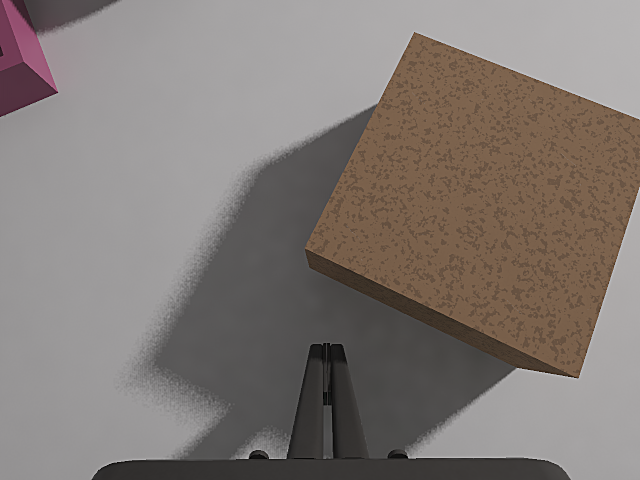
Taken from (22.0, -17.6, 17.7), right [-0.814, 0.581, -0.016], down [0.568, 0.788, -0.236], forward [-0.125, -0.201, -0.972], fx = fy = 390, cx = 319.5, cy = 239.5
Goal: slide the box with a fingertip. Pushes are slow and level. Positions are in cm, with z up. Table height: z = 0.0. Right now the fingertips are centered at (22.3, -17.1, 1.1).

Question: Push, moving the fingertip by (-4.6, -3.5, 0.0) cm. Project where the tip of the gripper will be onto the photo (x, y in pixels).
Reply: (364, 221)

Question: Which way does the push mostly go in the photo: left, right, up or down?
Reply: up

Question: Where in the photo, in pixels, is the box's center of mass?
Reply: (467, 204)

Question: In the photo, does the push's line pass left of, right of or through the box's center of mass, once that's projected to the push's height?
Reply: Left of it

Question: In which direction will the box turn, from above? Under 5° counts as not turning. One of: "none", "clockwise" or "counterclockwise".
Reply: clockwise

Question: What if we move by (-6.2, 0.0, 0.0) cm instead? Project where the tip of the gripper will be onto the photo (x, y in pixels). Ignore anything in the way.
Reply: (442, 261)

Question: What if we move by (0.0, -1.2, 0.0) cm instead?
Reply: (310, 325)
